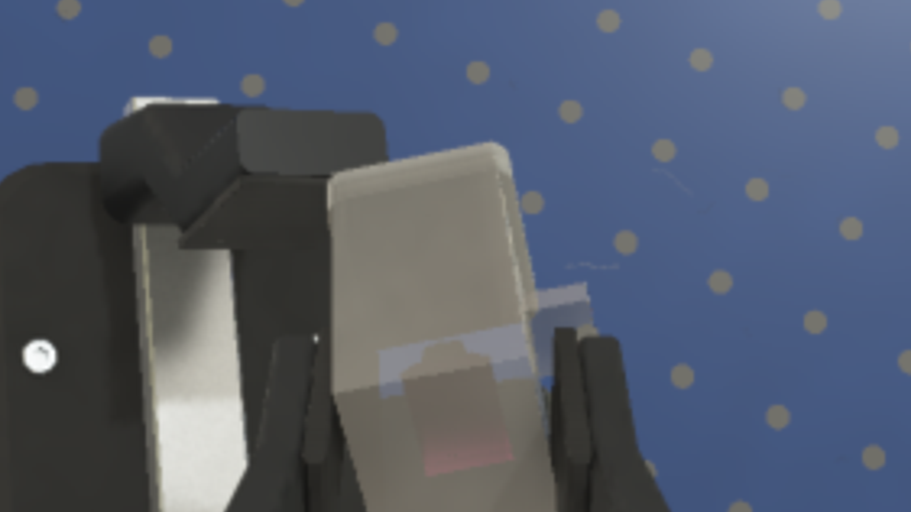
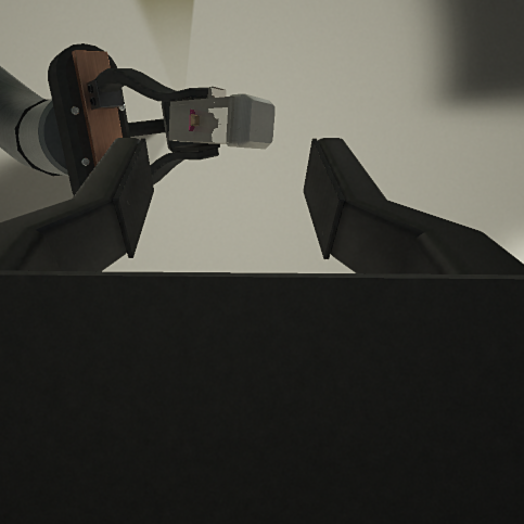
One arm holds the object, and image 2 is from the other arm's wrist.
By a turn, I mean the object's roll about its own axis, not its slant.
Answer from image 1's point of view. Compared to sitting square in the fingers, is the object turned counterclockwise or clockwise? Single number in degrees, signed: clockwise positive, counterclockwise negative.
-11

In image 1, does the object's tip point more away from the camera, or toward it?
Away

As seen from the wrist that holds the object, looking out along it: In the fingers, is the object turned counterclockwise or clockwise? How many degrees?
Counterclockwise, 11°
